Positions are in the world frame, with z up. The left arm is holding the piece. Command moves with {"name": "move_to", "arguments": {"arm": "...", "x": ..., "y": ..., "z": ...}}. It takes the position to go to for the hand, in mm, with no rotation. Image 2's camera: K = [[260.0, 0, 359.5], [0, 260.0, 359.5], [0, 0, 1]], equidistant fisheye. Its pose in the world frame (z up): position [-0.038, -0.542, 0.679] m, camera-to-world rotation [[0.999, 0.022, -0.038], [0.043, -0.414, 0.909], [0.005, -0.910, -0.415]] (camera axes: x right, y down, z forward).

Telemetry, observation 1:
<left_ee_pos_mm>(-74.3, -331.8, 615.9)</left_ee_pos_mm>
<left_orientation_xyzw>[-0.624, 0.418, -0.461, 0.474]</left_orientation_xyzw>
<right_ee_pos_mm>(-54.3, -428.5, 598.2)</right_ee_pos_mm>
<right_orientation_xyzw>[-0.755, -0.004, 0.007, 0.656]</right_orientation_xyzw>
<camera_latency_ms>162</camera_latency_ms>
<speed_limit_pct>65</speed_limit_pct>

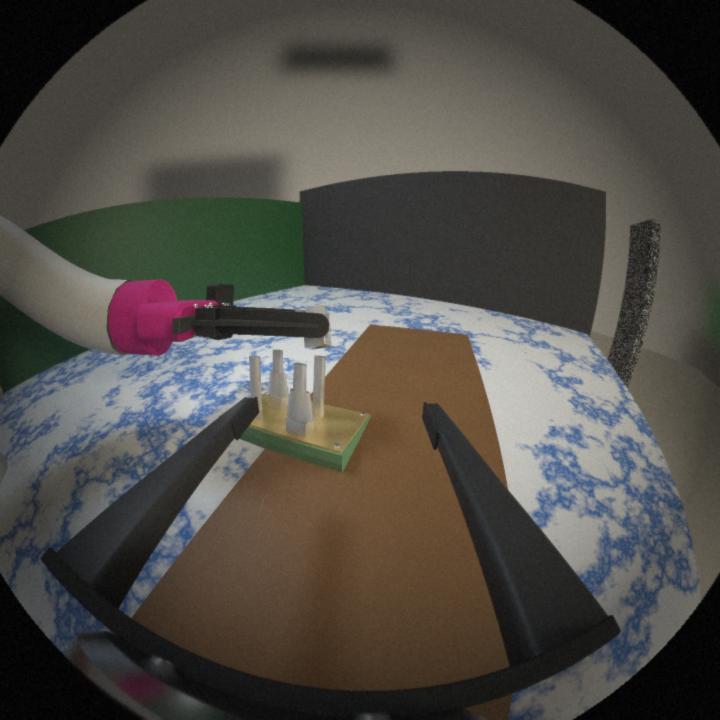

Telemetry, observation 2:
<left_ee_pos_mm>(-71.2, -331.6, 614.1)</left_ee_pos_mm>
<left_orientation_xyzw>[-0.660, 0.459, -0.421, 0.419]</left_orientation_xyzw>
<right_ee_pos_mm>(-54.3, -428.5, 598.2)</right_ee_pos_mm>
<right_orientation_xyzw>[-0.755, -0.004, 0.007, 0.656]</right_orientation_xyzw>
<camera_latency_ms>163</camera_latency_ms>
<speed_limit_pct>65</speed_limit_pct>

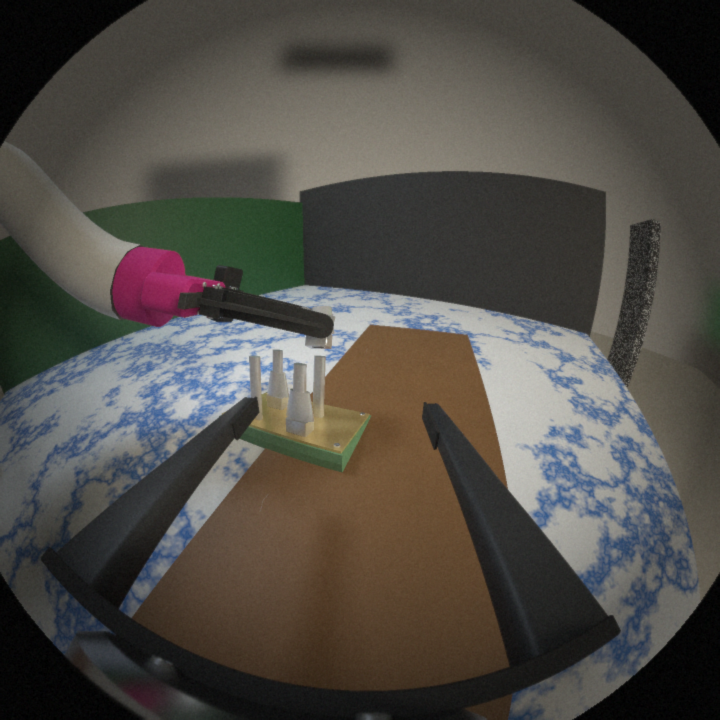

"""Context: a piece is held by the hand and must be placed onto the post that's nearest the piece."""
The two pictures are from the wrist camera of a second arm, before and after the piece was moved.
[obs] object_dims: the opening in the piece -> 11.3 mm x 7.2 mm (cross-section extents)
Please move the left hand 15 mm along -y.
{"name": "move_to", "arguments": {"arm": "left", "x": -71.2, "y": -346.6, "z": 614.1}}
